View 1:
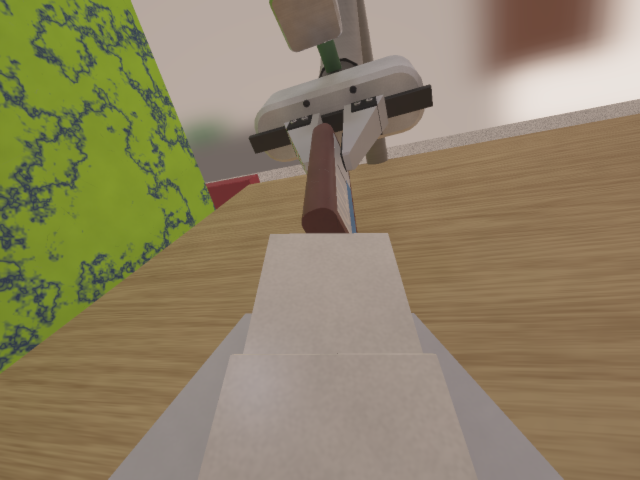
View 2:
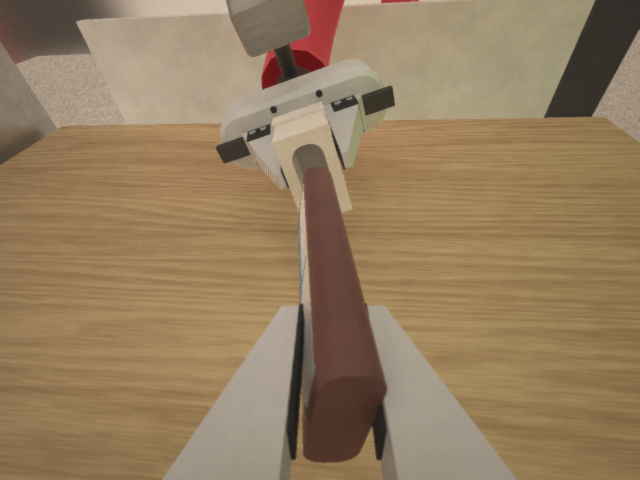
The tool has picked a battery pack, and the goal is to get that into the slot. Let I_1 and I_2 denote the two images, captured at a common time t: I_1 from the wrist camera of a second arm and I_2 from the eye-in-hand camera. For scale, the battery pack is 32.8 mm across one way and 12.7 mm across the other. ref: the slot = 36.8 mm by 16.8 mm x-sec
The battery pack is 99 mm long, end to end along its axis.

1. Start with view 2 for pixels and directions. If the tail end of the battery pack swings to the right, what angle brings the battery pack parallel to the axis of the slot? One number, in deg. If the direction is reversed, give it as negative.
1

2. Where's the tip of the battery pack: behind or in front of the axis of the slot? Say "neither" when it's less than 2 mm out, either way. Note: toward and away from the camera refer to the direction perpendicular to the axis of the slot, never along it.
neither

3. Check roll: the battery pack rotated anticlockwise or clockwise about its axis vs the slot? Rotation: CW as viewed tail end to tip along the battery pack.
clockwise

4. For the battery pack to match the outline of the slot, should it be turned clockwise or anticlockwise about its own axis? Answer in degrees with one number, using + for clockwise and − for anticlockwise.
-25

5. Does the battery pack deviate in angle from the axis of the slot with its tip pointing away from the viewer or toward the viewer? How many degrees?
toward, 1 deg

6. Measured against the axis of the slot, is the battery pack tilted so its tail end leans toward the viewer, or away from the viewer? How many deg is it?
away, 1 deg

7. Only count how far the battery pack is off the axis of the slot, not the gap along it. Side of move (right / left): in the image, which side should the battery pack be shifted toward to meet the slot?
Right

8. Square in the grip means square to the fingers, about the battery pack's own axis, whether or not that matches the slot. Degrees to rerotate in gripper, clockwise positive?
-9°

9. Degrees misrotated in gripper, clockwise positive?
+9°
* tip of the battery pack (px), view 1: (333, 245)
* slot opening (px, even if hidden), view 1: (328, 301)
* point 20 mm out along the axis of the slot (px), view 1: (327, 257)
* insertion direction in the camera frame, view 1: [0.00, 0.60, -0.80]
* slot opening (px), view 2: (315, 178)
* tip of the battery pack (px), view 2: (314, 201)
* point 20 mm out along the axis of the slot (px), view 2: (317, 194)
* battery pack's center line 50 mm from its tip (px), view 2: (322, 270)
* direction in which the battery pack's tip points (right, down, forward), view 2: [-0.07, -0.55, 0.83]
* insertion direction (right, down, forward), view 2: [-0.08, -0.54, 0.84]
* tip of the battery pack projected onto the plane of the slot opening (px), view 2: (311, 179)
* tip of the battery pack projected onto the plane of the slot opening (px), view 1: (335, 301)

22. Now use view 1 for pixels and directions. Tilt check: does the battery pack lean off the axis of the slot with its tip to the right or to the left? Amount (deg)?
left, 1 deg

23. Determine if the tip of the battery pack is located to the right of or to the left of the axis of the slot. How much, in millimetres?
right, 2 mm
